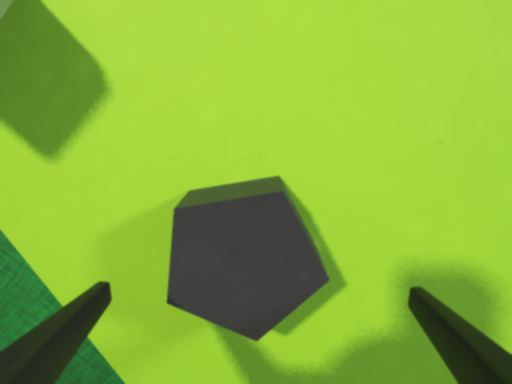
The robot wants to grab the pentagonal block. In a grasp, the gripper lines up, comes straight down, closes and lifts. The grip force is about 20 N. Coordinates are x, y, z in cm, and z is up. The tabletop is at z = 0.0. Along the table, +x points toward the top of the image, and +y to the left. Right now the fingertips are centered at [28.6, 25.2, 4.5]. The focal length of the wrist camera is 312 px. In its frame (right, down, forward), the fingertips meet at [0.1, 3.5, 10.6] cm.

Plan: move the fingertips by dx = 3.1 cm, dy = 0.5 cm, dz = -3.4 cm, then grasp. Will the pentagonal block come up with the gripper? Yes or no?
No
